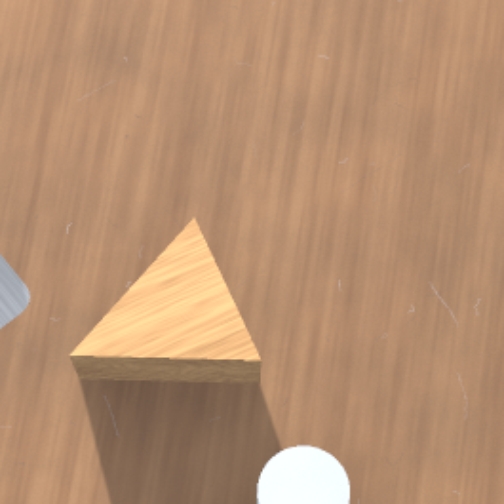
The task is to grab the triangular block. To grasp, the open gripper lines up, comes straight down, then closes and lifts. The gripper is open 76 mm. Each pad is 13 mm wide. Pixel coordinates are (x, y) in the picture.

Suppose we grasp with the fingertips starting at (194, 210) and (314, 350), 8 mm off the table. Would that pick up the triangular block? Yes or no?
No
